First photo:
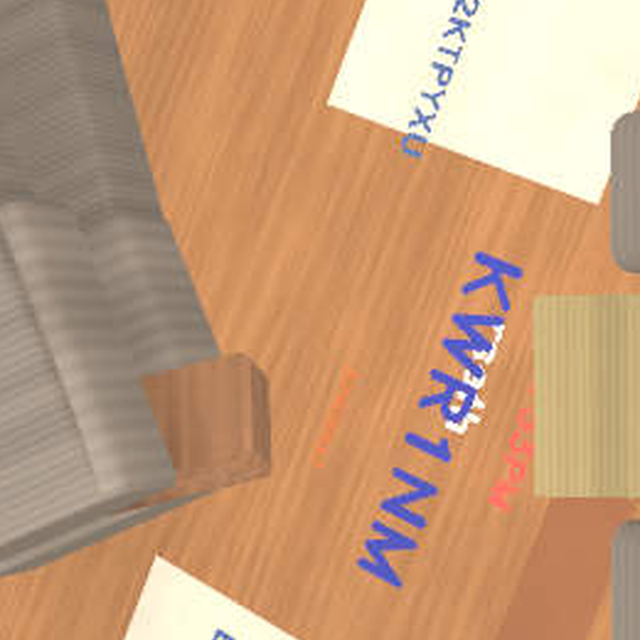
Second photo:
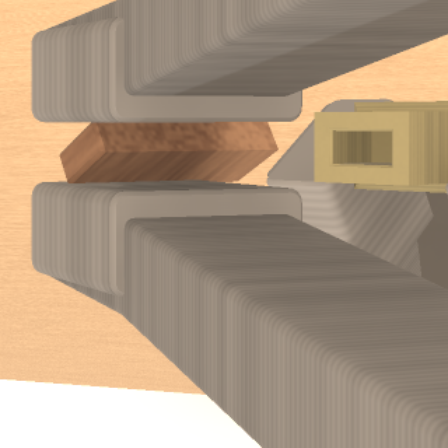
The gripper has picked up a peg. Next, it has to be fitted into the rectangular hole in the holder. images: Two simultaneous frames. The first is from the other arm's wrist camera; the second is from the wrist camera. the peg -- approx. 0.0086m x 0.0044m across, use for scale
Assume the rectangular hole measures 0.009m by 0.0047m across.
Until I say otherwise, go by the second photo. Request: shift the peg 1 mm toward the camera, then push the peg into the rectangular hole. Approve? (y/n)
No. Swing the peg's back end 13.6 deg toward the camera, pivoting on its leading end. Turn it 29.4 deg clockwise, as seen from its back end. Then make that move, and slide it straight in.
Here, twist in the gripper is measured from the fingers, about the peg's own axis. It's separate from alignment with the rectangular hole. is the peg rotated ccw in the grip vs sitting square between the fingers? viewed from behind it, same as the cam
yes
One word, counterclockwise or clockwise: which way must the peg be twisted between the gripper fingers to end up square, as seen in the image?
clockwise
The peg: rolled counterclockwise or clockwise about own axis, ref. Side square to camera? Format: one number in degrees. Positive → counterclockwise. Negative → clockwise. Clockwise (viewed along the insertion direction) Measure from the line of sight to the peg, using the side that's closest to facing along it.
27.7
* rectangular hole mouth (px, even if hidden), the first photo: (549, 394)
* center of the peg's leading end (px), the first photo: (261, 412)
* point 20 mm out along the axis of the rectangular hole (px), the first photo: (288, 393)
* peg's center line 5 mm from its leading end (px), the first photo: (200, 427)
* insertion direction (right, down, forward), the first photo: [0.97, 0.00, -0.25]
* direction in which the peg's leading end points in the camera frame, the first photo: [0.94, -0.24, -0.25]
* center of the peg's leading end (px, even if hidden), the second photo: (254, 150)
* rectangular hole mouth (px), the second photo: (360, 147)
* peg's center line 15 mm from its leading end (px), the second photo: (158, 152)
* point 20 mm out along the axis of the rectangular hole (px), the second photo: (274, 150)
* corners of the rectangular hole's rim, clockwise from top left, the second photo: (331, 130), (390, 130), (390, 165), (331, 163)
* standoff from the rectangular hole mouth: 22 mm
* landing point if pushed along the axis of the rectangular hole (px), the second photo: (350, 147)
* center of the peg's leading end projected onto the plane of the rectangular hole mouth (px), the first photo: (548, 414)
